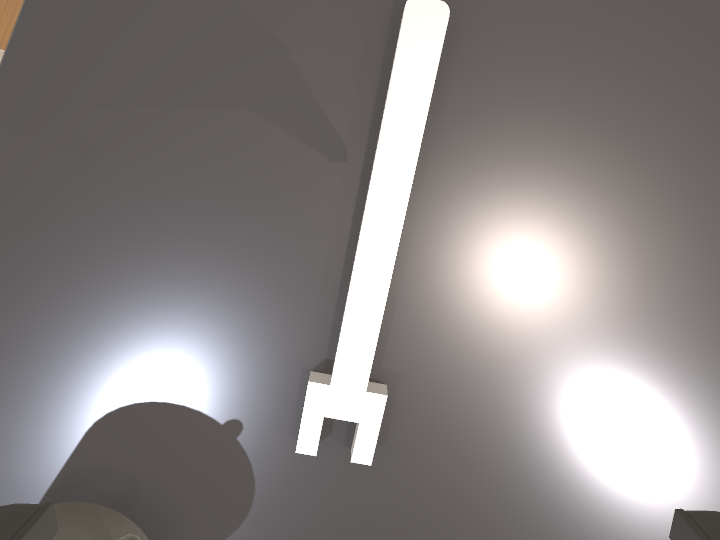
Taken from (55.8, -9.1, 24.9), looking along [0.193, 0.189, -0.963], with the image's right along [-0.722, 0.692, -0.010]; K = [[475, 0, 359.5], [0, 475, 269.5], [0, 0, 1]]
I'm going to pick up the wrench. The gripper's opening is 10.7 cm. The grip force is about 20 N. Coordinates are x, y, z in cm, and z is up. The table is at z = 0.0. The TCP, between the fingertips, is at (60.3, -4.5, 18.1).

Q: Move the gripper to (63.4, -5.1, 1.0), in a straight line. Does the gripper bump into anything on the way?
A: No.

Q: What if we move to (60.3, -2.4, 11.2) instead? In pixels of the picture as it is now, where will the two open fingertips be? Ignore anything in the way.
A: (243, 392) and (575, 394)

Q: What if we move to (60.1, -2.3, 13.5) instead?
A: (228, 433) and (617, 437)

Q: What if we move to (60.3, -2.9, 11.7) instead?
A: (226, 390) and (571, 393)
